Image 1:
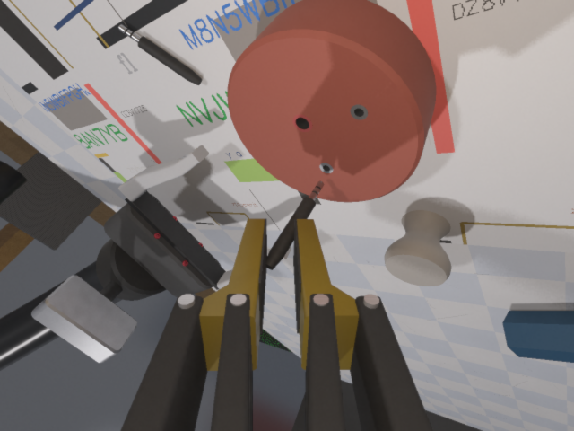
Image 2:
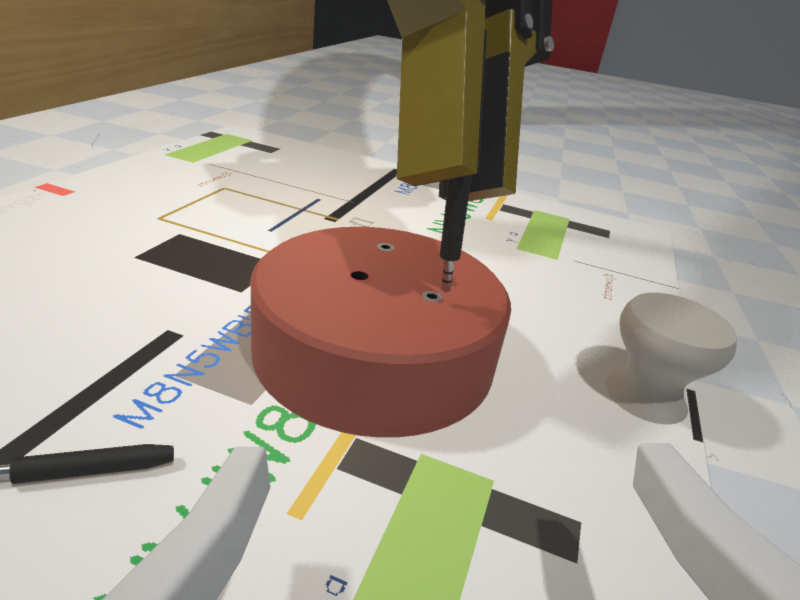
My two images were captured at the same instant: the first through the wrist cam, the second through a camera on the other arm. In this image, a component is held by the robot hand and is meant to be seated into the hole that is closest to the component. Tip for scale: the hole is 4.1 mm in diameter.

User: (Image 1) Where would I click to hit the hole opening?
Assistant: (326, 168)
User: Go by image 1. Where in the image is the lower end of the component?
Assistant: (321, 182)
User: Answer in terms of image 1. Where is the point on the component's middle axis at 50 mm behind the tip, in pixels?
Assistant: (273, 259)
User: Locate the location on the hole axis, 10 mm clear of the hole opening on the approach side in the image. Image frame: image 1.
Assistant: (319, 181)
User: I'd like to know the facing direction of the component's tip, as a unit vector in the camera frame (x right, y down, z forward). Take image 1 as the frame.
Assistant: [0.48, -0.72, 0.50]
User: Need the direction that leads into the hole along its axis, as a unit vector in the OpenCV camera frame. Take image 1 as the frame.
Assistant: [0.40, -0.76, 0.52]
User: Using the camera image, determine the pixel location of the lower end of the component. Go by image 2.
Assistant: (445, 290)
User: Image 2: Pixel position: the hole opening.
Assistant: (432, 296)
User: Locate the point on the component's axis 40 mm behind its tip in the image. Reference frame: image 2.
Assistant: (459, 183)
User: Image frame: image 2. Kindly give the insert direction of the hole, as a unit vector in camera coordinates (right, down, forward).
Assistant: [-0.13, 0.85, 0.52]
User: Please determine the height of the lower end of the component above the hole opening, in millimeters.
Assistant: 5.5 mm
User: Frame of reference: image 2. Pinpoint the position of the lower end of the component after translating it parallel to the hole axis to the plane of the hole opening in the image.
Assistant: (443, 303)
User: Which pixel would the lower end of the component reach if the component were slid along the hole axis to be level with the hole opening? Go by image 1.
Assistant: (325, 175)
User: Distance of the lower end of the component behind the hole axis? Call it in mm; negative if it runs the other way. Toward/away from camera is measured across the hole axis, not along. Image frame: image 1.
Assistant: 5.7
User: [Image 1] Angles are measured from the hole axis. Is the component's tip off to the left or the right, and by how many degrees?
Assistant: The right, 5°
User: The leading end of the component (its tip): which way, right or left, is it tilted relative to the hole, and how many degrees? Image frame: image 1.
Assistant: Right, 5°
